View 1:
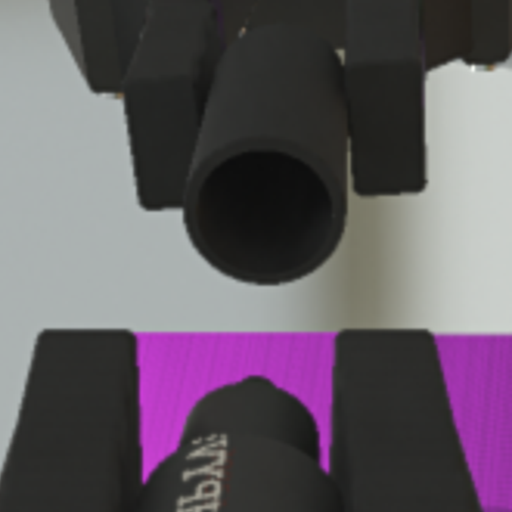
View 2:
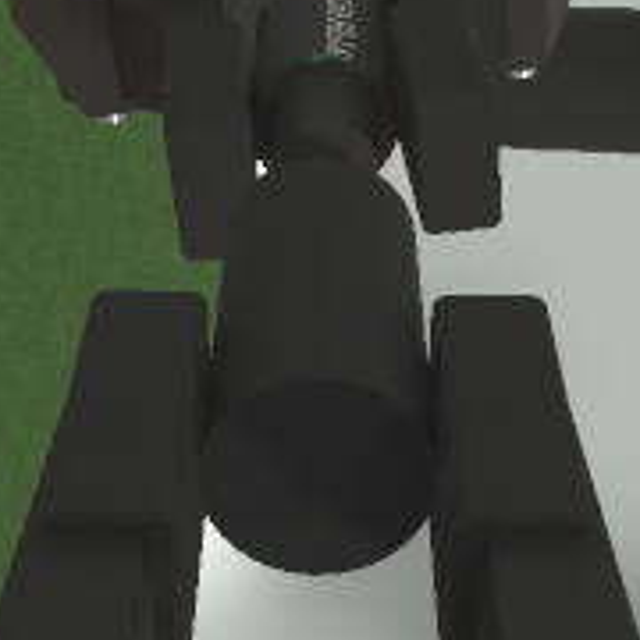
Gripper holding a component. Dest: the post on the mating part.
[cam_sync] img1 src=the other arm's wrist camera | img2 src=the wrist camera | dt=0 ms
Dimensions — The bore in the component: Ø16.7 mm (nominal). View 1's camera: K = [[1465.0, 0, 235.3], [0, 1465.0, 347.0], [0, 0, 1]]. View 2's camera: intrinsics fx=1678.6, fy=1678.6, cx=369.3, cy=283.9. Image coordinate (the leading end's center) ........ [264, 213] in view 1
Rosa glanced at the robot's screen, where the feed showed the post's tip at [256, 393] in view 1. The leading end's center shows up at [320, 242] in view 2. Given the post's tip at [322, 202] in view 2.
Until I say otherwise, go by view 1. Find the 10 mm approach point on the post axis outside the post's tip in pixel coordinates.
[261, 347]
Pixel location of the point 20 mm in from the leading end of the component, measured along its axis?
[272, 149]
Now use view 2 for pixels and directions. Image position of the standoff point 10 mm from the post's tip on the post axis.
[322, 241]
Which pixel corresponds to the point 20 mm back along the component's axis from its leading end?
[319, 340]
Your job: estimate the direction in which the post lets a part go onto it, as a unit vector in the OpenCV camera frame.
[-0.02, -0.49, 0.87]
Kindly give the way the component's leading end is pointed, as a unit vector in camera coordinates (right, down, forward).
[-0.02, -0.49, 0.87]
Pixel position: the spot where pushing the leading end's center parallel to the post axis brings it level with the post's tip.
[322, 136]
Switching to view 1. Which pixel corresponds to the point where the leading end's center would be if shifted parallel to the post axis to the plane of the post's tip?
[249, 322]
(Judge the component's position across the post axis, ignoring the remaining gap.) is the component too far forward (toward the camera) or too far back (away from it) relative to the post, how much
too far forward, 8.7 mm
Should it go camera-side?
No.
